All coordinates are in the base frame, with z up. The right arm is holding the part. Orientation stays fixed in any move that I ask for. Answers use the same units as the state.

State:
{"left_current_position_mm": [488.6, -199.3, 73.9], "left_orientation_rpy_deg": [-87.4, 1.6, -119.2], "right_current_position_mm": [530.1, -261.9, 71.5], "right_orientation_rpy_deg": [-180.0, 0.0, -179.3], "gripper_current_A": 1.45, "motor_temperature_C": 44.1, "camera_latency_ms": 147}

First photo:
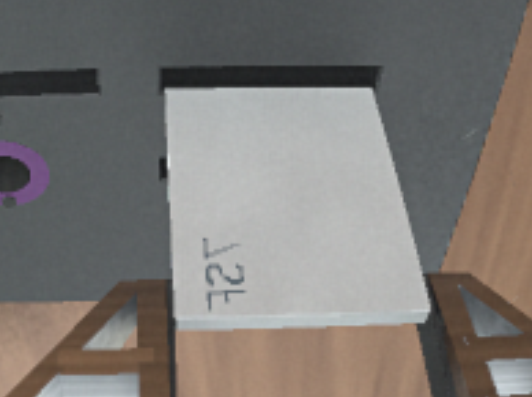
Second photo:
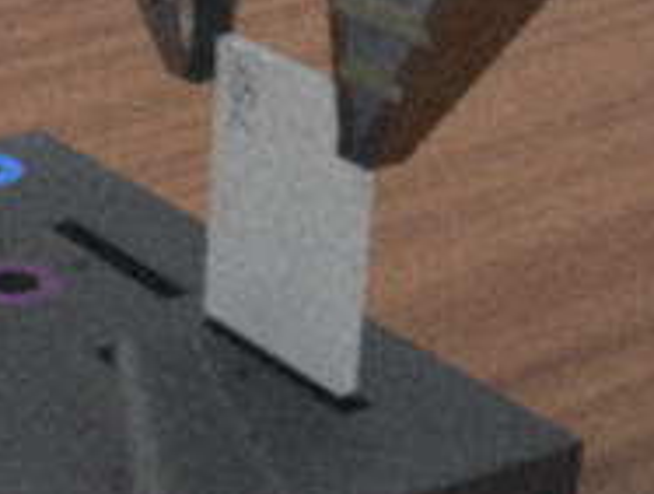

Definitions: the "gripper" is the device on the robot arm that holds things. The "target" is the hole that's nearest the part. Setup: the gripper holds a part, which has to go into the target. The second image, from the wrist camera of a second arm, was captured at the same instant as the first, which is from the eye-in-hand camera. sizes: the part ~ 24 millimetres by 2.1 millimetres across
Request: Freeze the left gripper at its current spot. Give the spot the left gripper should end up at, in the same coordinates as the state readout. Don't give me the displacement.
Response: [488.6, -199.3, 73.9]
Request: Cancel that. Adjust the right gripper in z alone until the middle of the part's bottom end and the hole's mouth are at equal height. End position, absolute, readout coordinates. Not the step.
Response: [530.1, -261.9, 70.1]
